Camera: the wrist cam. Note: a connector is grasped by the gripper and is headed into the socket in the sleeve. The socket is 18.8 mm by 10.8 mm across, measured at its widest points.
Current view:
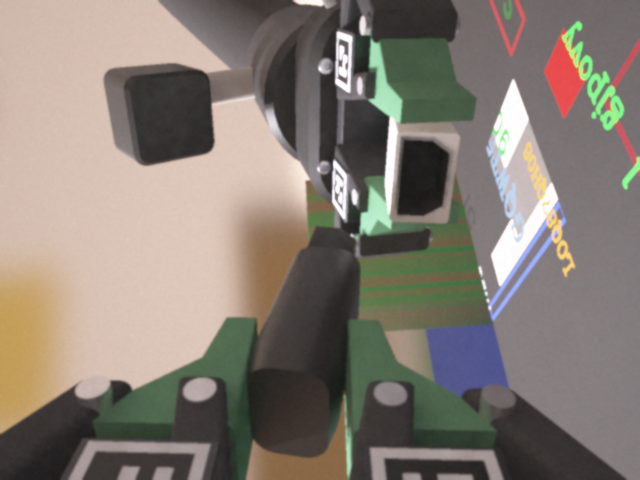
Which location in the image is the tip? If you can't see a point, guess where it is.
x=335, y=259
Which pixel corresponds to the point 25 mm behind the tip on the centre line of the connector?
x=318, y=316
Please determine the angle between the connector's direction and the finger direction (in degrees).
9.2
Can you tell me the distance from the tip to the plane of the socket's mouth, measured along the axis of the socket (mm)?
1.3
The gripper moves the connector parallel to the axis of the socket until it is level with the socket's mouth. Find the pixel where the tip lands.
x=336, y=256
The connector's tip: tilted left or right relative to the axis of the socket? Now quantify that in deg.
5.9° right
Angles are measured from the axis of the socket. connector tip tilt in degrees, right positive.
5.9
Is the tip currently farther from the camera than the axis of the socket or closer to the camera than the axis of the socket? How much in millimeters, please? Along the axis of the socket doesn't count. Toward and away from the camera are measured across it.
19.0 mm farther
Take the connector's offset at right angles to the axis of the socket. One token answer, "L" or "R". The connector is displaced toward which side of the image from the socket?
L
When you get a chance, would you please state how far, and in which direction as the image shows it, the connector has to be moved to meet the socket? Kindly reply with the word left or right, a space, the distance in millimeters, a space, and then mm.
right 22.4 mm
